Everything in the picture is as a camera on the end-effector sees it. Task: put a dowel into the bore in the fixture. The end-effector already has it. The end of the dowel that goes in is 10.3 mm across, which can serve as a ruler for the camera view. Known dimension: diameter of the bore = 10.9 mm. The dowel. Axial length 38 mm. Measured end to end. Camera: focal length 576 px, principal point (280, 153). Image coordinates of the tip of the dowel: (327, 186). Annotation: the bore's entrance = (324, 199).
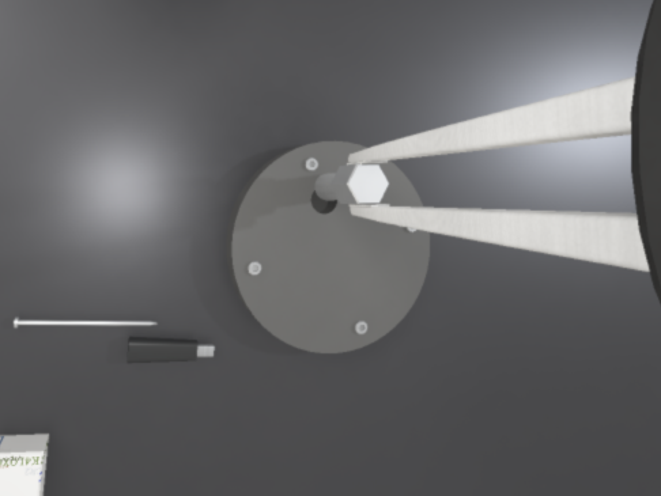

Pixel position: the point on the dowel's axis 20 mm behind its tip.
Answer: (347, 185)
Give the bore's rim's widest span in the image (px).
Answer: 28
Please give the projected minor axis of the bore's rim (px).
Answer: 26
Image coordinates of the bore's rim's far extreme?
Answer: (337, 200)
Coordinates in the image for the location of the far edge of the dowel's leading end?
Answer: (339, 187)
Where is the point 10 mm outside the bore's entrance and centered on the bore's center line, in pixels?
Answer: (333, 200)
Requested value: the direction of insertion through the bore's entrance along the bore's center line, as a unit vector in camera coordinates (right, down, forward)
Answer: [-0.26, 0.06, 0.96]
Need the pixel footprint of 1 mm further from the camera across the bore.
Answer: 2.4
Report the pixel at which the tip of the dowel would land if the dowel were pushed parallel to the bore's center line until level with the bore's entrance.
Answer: (326, 186)
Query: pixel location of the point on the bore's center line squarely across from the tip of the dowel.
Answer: (324, 199)
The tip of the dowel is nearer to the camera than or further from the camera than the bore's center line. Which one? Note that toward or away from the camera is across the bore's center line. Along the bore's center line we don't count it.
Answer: Further
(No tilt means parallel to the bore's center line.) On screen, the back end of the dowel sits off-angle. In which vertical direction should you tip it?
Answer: Down
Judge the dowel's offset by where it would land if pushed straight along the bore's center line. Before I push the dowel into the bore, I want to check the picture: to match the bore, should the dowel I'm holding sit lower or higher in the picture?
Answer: lower
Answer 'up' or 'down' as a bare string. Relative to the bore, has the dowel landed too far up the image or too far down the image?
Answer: up
